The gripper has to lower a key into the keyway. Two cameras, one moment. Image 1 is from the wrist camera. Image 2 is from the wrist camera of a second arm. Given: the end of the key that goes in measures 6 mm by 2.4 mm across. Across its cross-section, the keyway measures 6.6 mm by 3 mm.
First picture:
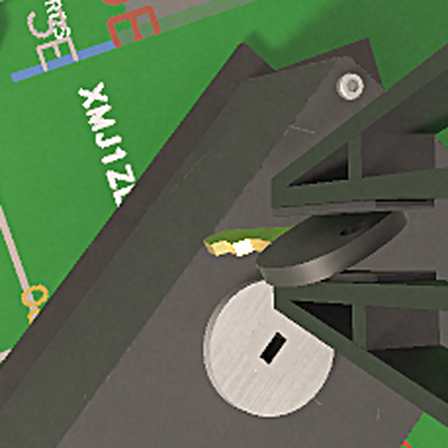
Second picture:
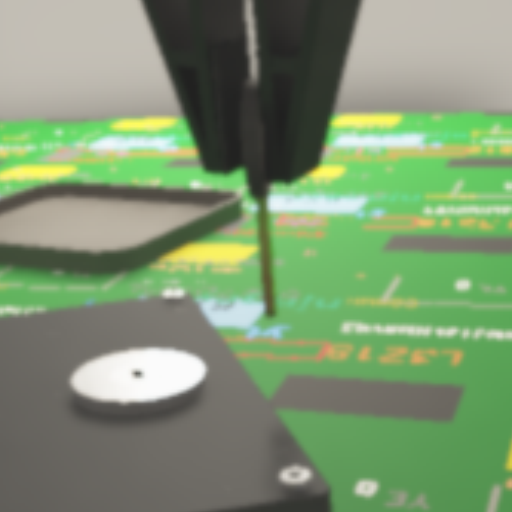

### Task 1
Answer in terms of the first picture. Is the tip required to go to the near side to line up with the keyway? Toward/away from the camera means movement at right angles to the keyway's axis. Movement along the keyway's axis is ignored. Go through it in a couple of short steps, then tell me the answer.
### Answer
The first picture: tip at [209, 243], keyway at [273, 348]
The second picture: tip at [271, 315], keyway at [137, 374]
Let g be the gap along the axis, d the offset away from the first picture's camera, and s the offset downward in the first picture
s ≈ -18.3 mm
In the first picture it looks -16.7 mm out along the axis: 0.47 g + 0.88 d + 0.07 s = -16.7
In the second picture it looks 9.7 mm out along the axis: 0.93 g - 0.2 d + 0.3 s = 9.7
Solving: g = 11.3 mm, d = -23.5 mm
=> no
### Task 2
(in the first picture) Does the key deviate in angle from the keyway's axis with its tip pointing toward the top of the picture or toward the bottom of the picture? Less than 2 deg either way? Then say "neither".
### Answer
down
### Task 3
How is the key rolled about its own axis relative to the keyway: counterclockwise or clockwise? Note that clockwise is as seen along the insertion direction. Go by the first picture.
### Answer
clockwise
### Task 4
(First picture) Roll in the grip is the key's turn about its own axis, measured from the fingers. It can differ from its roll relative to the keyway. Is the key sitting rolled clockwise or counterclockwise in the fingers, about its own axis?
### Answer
counterclockwise
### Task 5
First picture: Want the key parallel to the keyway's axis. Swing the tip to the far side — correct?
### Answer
yes
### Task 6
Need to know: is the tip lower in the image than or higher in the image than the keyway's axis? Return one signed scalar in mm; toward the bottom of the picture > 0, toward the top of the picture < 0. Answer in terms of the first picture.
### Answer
-18.3
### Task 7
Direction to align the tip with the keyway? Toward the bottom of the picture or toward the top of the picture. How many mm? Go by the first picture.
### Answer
18.3 mm down
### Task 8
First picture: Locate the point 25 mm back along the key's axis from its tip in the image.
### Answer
[280, 241]
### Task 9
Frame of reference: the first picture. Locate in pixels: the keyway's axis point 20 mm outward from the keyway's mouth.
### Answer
[321, 361]
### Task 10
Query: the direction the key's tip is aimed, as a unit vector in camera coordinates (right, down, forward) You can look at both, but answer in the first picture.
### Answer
[-0.38, 0.01, 0.93]
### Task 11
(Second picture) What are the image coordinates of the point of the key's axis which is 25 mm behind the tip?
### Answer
[263, 206]
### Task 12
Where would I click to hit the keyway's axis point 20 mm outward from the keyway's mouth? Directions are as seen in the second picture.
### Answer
[129, 287]
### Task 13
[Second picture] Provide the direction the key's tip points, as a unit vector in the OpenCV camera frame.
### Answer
[0.10, 0.91, 0.41]
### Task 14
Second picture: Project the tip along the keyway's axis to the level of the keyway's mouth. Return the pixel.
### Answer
[274, 364]
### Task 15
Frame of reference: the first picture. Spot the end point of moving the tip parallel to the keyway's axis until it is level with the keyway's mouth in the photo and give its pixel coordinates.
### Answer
[187, 241]
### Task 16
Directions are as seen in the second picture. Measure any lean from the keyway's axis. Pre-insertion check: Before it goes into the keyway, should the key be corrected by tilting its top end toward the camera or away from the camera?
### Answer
Its top end should be tilted 6° away from the camera.
